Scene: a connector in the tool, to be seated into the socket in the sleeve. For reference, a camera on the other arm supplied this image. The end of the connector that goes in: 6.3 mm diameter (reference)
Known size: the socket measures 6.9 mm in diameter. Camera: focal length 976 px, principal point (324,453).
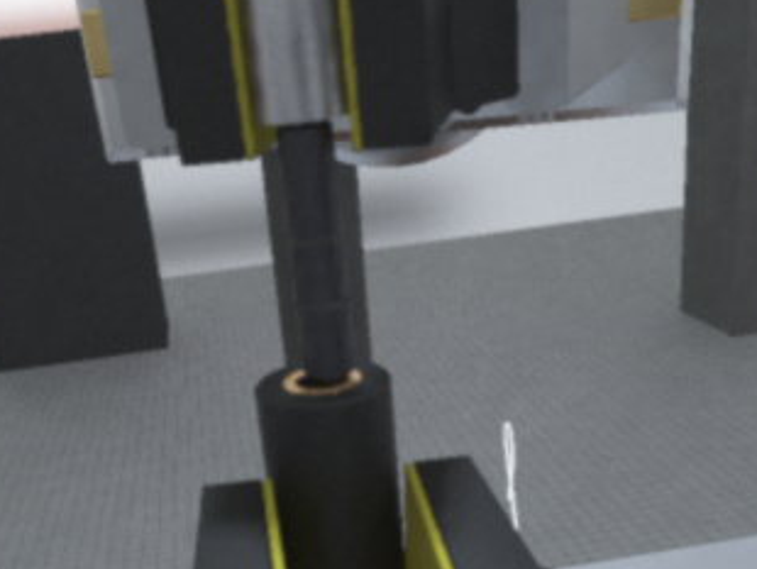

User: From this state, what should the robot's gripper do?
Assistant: Shift the connector 1 mm left and 2 mm farther from the camera. Then push it straight in.
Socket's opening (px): (322,380)
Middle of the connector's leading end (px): (330,376)
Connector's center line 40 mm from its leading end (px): (292,17)
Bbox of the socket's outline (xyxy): [294, 370, 350, 390]
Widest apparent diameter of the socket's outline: 56 px
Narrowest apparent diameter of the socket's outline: 19 px
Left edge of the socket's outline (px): (294,383)
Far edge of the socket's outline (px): (321,370)
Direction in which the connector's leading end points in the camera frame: [0.10, 0.91, 0.41]
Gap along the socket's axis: 1 mm
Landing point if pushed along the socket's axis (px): (331,383)
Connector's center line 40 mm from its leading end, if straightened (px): (292,17)
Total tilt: 0°
